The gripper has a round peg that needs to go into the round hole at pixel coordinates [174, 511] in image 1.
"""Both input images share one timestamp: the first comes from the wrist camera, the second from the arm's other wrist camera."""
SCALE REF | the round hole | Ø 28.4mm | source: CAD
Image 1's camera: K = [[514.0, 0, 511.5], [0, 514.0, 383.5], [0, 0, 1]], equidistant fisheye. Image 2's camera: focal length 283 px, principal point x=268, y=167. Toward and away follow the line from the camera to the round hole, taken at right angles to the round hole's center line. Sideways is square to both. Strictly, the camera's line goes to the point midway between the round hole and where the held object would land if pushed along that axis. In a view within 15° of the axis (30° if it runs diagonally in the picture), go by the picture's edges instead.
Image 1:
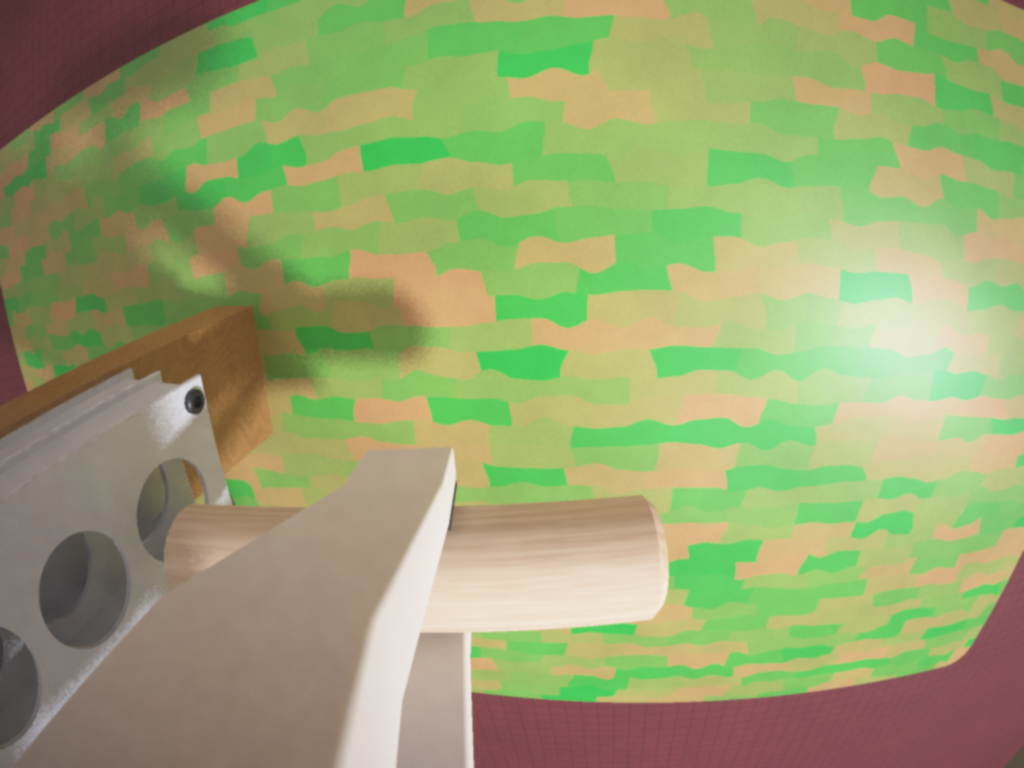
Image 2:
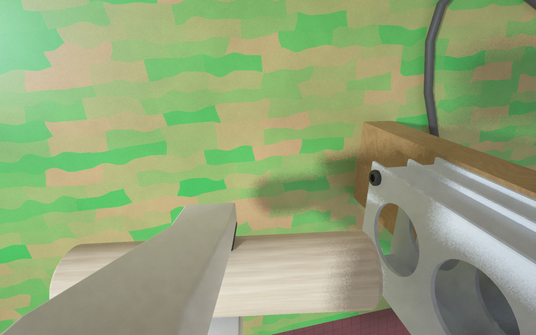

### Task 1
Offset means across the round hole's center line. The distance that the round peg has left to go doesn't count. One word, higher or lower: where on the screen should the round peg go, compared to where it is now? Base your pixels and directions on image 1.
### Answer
higher
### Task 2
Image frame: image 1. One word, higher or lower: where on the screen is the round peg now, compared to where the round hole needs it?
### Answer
lower
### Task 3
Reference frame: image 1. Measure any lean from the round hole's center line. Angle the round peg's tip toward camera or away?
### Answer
away
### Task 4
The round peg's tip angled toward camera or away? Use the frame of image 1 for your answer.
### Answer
toward
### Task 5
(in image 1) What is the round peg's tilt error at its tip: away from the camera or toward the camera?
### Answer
The tip is off by 5° toward the camera.
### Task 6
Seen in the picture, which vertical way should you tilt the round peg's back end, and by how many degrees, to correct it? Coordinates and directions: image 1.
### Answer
Down, 10°
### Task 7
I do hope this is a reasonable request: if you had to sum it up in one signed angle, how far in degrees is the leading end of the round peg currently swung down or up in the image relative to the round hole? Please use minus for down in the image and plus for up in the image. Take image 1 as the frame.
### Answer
-10°
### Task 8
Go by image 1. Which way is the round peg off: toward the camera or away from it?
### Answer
Toward the camera, 9.3 mm.
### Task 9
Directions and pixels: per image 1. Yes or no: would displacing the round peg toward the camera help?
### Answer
No
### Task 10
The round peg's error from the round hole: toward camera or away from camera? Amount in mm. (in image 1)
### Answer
Toward camera, 9.3 mm.
